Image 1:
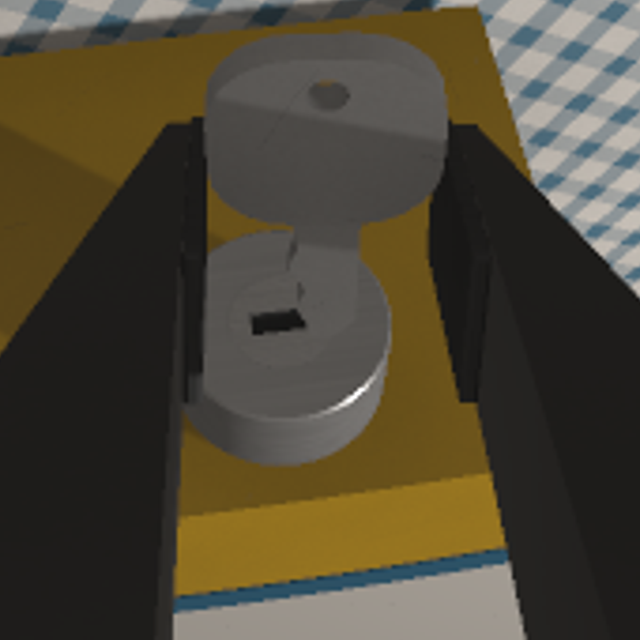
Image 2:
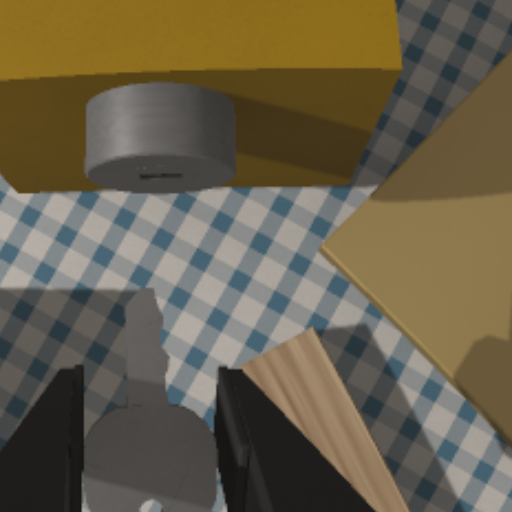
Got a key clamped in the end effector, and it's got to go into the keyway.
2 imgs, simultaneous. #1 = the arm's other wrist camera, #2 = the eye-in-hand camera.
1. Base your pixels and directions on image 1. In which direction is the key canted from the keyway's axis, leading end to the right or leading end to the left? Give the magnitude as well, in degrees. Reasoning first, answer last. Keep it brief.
Leading end at (320, 328)
30 mm back along its center line: (325, 142)
If it were straight, that would be at (334, 171)
The difference has a component of 10.8 px to the left
At about 10.57 px/mm, that's 10.8 / 10.57 = 1.0 mm
Its rear end leans asin(1.0 / 30) = 2° that way, so its leading end points to the right
=> 2° right

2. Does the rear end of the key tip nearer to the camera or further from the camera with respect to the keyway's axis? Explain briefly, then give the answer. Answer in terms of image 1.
Leading end at (320, 328)
30 mm back along its center line: (325, 142)
If it were straight, that would be at (334, 171)
The difference has a component of 30.4 px further from the camera
At about 8.58 px/mm, that's 30.4 / 8.58 = 3.5 mm
Its rear end leans asin(3.5 / 30) = 7° that way, so its leading end points nearer to the camera
=> Further

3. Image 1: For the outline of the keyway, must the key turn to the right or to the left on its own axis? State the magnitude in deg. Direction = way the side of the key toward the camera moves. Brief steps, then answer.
Across its leading end, its midline runs from (310, 328) to (330, 328)
Matched to the keyway, that would run from (310, 329) to (330, 326)
So it's rolled about 8° to the left
=> 8° right

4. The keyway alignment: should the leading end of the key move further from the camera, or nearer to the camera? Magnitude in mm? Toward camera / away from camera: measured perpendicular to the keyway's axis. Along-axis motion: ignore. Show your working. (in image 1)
Image 1: leading end at (320, 328), keyway at (281, 321)
Image 2: leading end at (146, 288), keyway at (160, 176)
Let g be the gap along the axis, d the offset away from image 1's camera, and s the offset to the right in image 1
s ≈ 4.6 mm
In image 1 it looks -0.6 mm out along the axis: 0.49 g + 0.87 d - 0.02 s = -0.6
In image 2 it looks 18.9 mm out along the axis: 0.96 g + 0.27 d - 0.04 s = 18.9
Solving: g = 23.8 mm, d = -14.0 mm
=> 14.0 mm further
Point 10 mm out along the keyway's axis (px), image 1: (283, 281)
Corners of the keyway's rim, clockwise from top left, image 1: (249, 314), (310, 307), (314, 327), (252, 335)
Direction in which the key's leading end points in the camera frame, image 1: [0.01, 0.70, 0.72]
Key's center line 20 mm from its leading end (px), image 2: (149, 405)
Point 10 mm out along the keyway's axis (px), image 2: (161, 227)
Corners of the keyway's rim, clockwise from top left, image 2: (139, 174), (181, 173), (182, 177), (140, 178)
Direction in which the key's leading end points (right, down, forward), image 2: [-0.02, -1.00, -0.06]
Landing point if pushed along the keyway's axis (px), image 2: (145, 154)
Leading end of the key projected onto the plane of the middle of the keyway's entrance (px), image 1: (311, 421)

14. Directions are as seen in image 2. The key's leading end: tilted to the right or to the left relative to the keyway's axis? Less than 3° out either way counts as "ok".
ok
